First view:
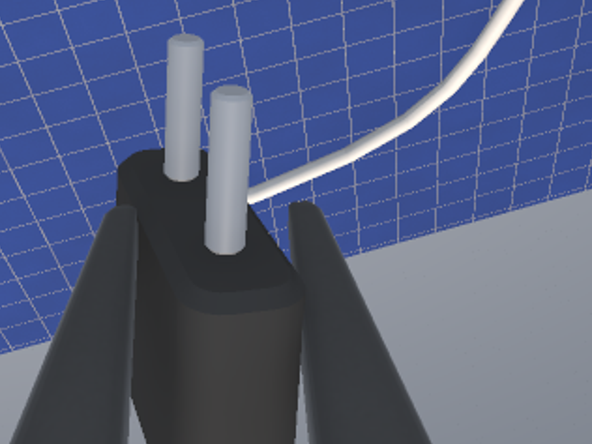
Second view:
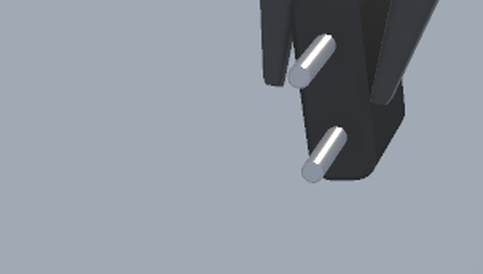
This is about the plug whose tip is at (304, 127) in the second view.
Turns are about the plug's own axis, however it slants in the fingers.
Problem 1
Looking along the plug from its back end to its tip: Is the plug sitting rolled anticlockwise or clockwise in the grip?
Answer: clockwise
